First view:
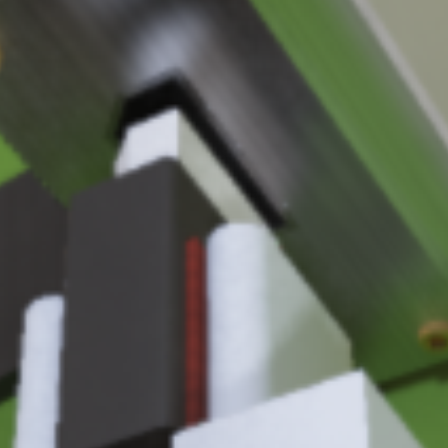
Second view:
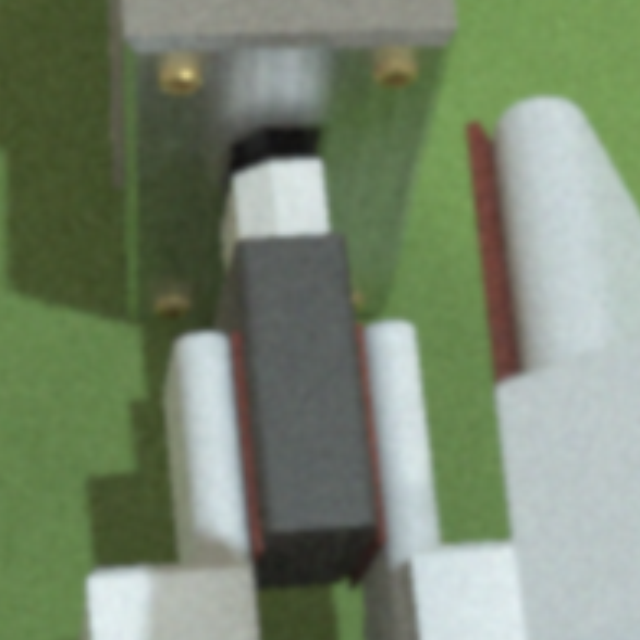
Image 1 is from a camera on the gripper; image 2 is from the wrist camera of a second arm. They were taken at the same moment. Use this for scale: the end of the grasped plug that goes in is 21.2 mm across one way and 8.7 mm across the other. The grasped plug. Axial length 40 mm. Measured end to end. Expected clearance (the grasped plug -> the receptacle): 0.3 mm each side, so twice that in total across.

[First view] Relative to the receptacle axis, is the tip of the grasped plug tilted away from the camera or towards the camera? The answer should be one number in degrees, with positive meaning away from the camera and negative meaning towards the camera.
-2
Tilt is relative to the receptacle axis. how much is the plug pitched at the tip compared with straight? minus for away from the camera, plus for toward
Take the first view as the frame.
+2°
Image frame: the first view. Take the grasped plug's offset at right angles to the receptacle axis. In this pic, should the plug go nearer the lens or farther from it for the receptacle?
Nearer
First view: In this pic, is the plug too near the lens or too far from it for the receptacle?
Too far
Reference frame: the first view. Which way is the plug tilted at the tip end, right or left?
Left
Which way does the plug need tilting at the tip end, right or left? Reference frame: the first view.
Right
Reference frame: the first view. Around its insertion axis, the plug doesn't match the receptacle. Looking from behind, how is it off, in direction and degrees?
Clockwise by 3°
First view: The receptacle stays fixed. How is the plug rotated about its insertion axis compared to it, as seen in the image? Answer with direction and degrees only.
clockwise 3 degrees
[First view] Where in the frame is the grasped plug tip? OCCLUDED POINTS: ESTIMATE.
[192, 193]
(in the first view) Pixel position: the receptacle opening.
[194, 169]
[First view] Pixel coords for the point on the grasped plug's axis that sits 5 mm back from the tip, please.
[192, 229]
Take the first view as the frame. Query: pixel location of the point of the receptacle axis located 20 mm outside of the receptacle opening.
[175, 313]
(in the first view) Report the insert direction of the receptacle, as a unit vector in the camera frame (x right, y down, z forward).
[0.09, -0.76, 0.64]
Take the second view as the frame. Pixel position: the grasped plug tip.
[267, 200]
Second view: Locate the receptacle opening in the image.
[271, 176]
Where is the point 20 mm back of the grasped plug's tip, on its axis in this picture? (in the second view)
[286, 375]
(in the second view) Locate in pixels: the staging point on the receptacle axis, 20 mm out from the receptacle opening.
[280, 346]
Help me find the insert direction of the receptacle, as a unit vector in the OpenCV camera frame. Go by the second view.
[-0.04, -0.94, 0.34]
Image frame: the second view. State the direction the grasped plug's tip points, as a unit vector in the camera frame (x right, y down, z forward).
[-0.09, -0.96, 0.26]
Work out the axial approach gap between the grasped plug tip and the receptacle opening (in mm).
2.5
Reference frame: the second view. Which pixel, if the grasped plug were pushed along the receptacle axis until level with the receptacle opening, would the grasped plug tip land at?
[266, 179]
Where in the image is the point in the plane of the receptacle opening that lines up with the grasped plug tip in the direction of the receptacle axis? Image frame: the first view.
[194, 176]
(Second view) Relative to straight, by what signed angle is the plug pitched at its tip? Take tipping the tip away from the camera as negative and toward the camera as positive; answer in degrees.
+5°
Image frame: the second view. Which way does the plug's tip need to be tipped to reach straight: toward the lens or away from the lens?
Away from the lens, by 5°.
